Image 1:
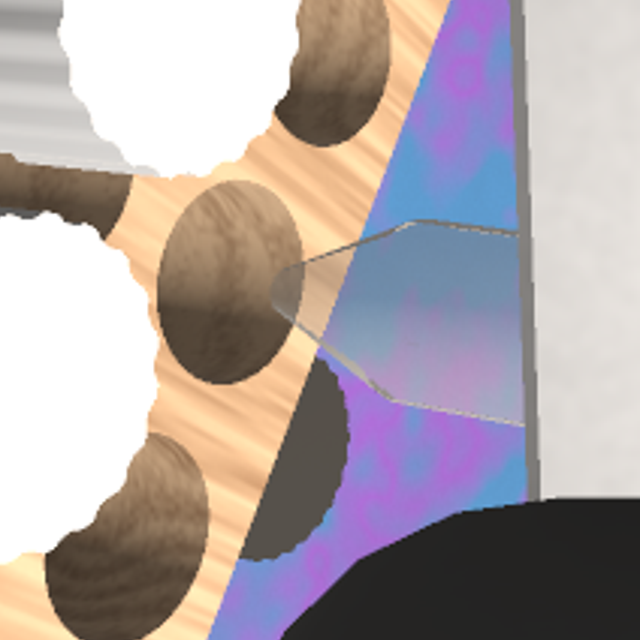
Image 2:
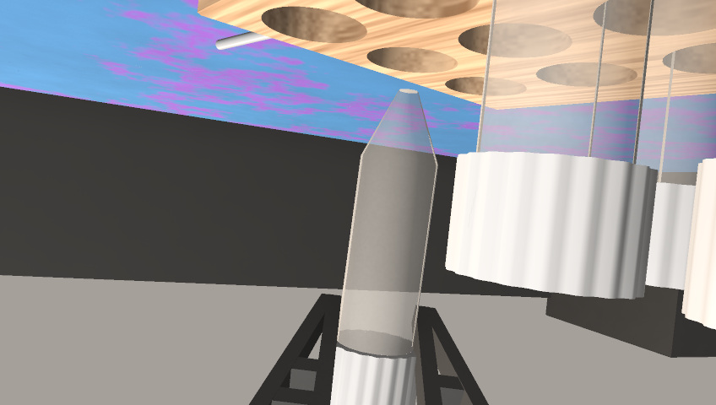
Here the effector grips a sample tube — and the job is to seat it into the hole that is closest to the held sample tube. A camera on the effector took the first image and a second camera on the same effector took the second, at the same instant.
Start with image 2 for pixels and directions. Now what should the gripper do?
It's lined up and straight, so push it straight in.
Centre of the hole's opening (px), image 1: (234, 282)
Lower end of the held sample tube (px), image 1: (285, 290)
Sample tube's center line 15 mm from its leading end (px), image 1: (408, 310)
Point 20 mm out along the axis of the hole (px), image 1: (392, 303)
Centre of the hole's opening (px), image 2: (411, 60)
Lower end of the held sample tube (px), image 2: (408, 91)
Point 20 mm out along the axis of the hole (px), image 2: (402, 148)
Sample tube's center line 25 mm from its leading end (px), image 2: (393, 200)
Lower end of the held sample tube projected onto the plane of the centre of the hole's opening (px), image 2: (412, 60)
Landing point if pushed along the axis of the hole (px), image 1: (232, 283)
